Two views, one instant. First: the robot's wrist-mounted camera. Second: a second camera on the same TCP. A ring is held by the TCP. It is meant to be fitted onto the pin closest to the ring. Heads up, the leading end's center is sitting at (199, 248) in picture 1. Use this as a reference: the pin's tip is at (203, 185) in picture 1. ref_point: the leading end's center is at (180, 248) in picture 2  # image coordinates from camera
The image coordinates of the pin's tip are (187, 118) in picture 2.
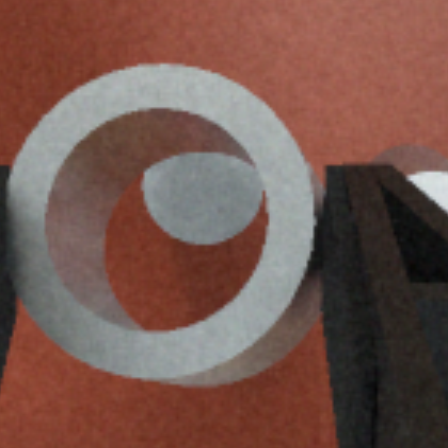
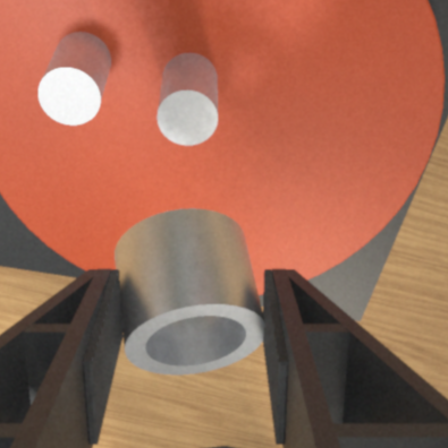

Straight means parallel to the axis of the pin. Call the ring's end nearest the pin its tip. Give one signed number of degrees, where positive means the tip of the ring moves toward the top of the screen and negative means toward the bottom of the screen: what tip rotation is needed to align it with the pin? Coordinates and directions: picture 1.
18
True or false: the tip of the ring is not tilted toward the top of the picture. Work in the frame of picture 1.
True
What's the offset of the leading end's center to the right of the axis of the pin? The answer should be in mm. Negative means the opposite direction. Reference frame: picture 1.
0.0
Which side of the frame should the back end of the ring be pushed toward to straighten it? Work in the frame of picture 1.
Right
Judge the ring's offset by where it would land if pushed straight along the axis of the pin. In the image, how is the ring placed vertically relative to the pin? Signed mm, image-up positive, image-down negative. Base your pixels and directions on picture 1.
+2.7 mm
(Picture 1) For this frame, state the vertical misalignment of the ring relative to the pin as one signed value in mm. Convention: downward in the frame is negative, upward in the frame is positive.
+2.7 mm
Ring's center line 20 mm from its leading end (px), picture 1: (155, 218)
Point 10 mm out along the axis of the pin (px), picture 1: (202, 200)
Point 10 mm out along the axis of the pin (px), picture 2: (186, 138)
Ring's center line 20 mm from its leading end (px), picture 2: (196, 341)
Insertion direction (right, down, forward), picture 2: [0.00, -0.60, 0.80]
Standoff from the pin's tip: 49.2 mm
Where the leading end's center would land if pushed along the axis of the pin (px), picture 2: (187, 128)
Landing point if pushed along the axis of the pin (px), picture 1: (203, 163)
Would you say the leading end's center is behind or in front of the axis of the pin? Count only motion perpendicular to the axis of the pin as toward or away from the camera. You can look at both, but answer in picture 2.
Behind
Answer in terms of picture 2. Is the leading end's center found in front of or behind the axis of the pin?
Behind
